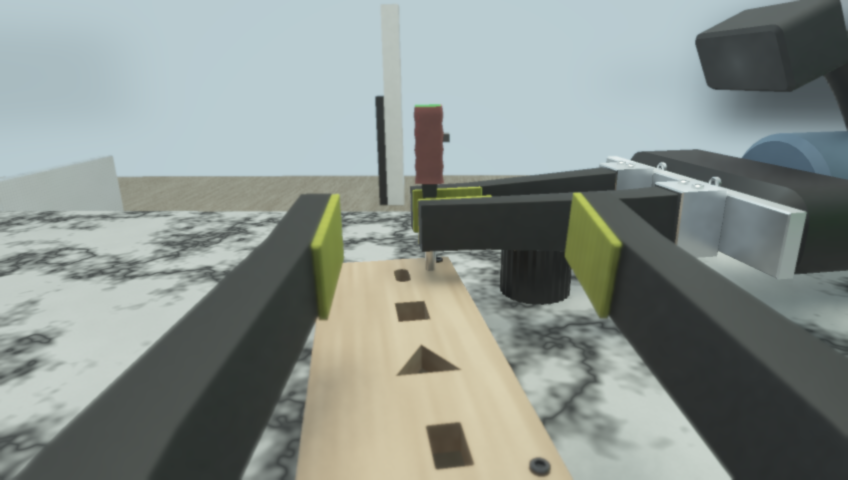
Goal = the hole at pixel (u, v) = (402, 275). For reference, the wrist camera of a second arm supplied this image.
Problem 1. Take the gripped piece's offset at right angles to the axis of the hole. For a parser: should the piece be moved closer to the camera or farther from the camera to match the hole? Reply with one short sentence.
It should be moved closer to the camera.
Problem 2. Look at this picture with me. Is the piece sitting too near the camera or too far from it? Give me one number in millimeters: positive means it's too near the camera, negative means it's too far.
-5 mm
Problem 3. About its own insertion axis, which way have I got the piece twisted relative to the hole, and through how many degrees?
Clockwise, through 7.9 degrees.
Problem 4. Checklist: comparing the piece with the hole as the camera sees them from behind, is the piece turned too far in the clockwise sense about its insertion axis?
Yes
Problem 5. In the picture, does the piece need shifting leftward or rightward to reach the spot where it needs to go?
It needs shifting leftward.
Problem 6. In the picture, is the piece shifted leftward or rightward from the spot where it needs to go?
It's shifted rightward.
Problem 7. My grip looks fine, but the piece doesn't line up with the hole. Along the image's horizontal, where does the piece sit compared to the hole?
To the right of it.
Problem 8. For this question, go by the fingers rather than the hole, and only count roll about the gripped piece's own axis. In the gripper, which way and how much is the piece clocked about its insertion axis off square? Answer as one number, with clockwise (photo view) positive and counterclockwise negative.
7.9°
